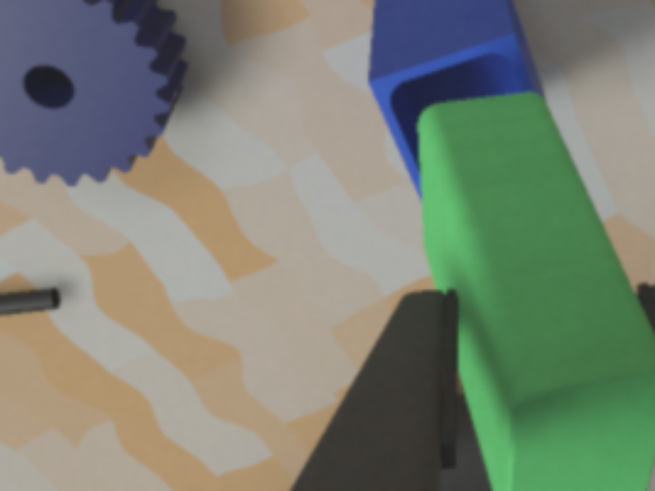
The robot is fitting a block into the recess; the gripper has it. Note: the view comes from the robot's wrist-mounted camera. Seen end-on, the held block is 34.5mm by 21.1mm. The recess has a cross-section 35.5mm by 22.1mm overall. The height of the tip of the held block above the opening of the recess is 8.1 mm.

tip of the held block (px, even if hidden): (482, 177)
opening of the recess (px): (479, 155)
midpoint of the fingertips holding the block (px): (548, 296)
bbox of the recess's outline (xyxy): [382, 46, 566, 252]
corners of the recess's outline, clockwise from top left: (382, 88), (507, 46), (566, 216), (454, 252)
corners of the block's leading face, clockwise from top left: (420, 106), (543, 90), (534, 238), (426, 256)
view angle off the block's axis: 43 deg
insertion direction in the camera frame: [-0.13, -0.54, 0.83]
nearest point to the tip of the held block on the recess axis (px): (482, 178)
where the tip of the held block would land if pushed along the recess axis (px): (479, 155)
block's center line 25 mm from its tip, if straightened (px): (492, 259)
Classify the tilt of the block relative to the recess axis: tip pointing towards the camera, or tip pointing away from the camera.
towards
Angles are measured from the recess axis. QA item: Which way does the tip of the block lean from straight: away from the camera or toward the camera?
The tip leans 13° toward the camera.
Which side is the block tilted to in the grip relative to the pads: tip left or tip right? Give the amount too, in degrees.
13 deg left
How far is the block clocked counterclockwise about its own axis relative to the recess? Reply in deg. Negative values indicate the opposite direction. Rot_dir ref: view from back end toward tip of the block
-18
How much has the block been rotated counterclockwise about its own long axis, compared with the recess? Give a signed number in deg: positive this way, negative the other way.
-18
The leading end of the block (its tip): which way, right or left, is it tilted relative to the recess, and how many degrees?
Left, 9°
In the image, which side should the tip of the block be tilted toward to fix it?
Right
